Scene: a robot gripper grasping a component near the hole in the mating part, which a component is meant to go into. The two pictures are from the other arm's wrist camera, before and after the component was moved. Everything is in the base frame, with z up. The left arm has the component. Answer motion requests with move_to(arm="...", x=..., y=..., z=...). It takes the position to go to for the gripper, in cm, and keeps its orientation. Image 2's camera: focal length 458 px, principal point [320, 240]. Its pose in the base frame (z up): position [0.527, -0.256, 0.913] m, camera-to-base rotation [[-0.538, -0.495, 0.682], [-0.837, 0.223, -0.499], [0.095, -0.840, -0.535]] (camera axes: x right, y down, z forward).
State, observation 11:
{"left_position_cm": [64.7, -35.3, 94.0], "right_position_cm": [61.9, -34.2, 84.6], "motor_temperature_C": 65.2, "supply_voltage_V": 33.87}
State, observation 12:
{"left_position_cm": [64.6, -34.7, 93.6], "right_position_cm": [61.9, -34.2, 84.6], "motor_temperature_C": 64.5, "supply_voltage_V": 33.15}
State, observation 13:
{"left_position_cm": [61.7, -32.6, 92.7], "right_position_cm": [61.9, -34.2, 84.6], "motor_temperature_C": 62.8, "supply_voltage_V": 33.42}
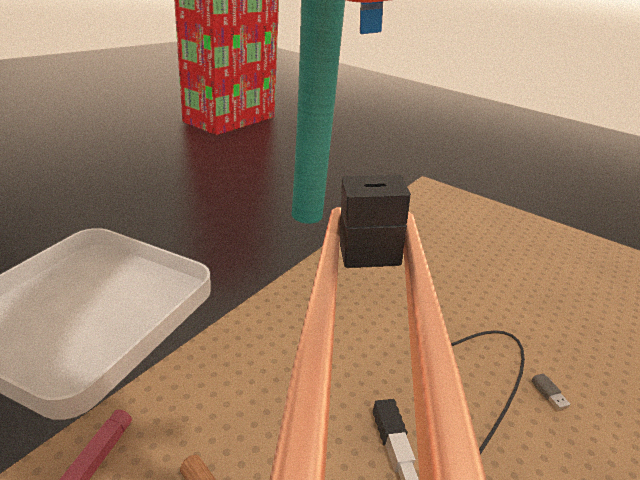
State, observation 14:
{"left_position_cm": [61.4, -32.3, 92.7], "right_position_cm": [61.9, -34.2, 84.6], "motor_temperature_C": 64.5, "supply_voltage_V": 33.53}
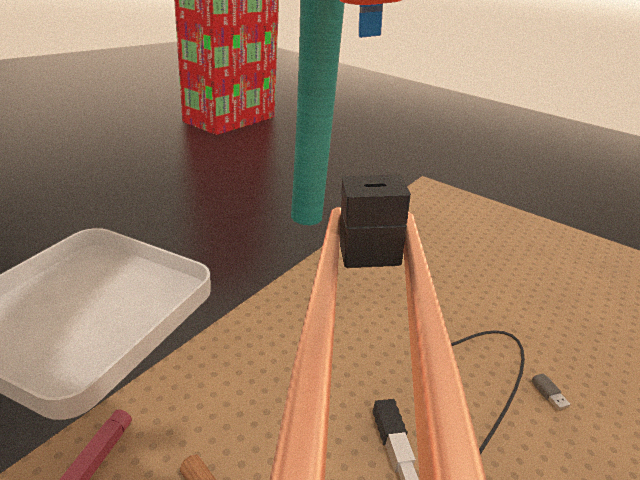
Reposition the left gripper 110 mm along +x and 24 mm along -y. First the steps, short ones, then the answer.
Now at [61.4, -32.3, 92.7]
Move by [11.0, -2.4, 0.0]
x: 61.4 + 11.0 = 72.4
y: -32.3 - 2.4 = -34.7
z: 92.7 + 0.0 = 92.7
=> move_to(arm="left", x=72.4, y=-34.7, z=92.7)
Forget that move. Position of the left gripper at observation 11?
[64.7, -35.3, 94.0]
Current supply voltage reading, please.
33.53 V
